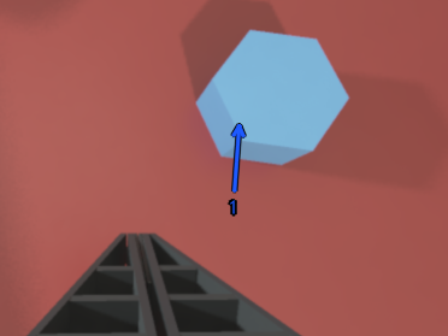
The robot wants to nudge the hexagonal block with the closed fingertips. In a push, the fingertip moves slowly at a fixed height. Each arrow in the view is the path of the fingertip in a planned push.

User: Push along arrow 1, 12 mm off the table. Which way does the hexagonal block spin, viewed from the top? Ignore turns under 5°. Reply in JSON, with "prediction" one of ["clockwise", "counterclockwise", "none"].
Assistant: {"prediction": "clockwise"}
